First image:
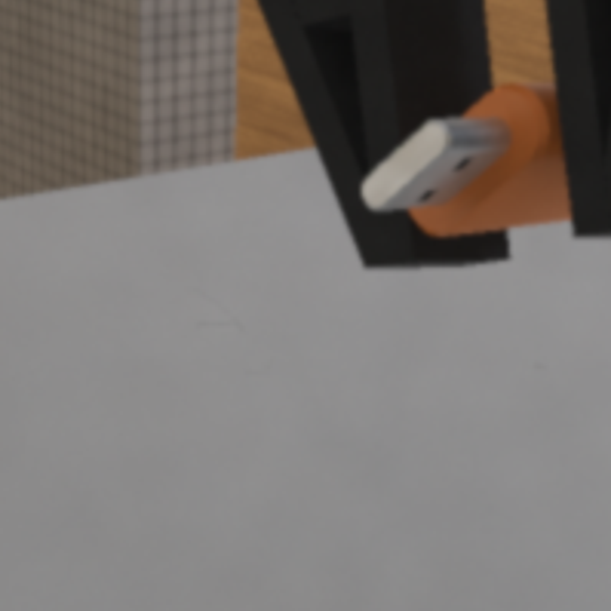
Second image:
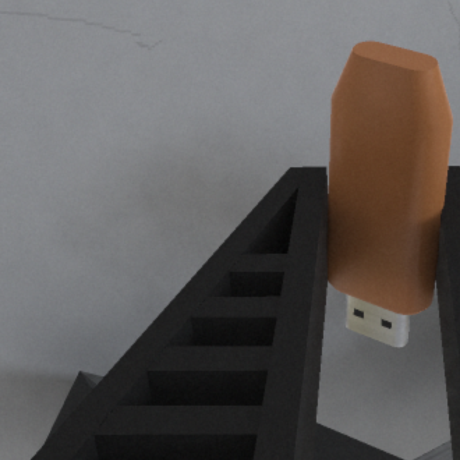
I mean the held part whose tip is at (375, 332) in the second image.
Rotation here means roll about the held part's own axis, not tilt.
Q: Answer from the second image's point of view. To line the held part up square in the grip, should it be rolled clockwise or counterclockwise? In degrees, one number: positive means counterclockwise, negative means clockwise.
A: 26.1
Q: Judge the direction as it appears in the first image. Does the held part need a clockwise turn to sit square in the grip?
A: Yes
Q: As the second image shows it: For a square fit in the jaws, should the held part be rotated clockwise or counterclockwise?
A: Counterclockwise
